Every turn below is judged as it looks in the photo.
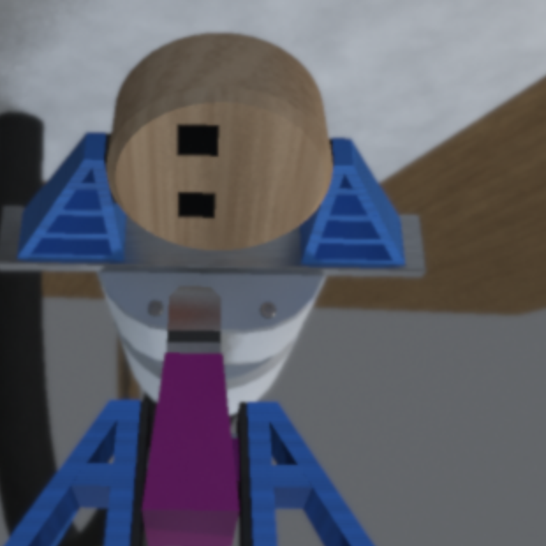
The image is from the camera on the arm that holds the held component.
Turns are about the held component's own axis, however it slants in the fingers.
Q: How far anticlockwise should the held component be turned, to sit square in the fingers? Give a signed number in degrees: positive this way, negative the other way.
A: 0
